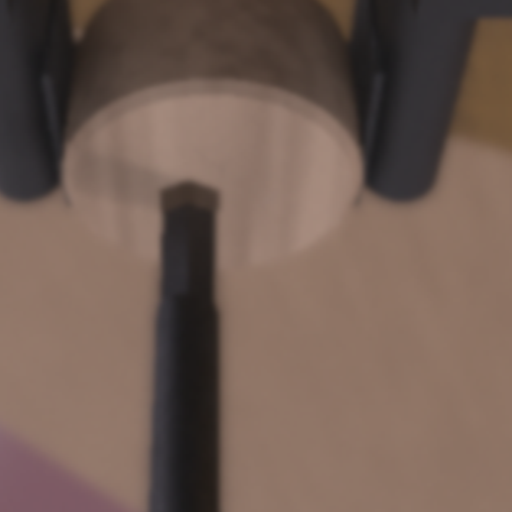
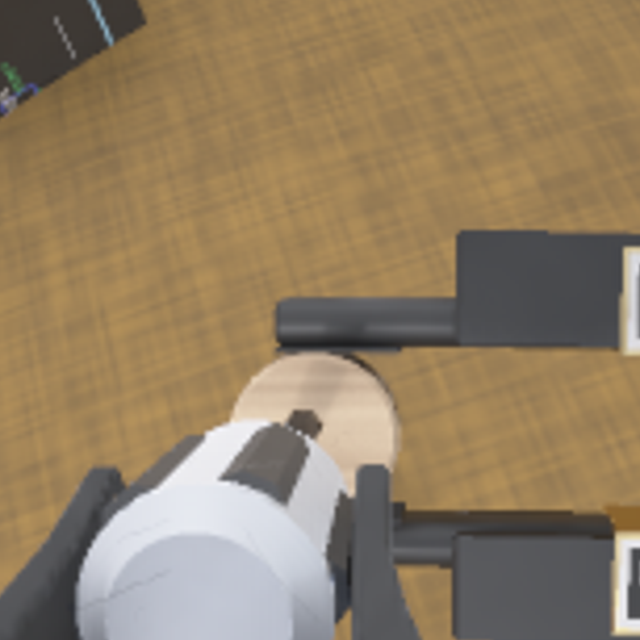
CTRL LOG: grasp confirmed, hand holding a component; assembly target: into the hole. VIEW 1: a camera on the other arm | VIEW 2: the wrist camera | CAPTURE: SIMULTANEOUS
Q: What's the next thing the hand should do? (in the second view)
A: It's lined up and straight, so push it straight in.
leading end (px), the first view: (189, 219)
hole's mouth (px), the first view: (189, 200)
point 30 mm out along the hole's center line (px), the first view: (184, 511)
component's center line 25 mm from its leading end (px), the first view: (185, 475)
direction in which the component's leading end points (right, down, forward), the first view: [0.02, -0.74, 0.68]
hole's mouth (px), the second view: (303, 426)
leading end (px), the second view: (302, 428)
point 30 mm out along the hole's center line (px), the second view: (287, 456)
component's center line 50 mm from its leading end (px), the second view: (271, 486)
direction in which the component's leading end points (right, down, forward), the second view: [0.00, -0.24, 0.97]
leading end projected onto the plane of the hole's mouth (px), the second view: (303, 426)
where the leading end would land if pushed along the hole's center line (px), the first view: (189, 200)
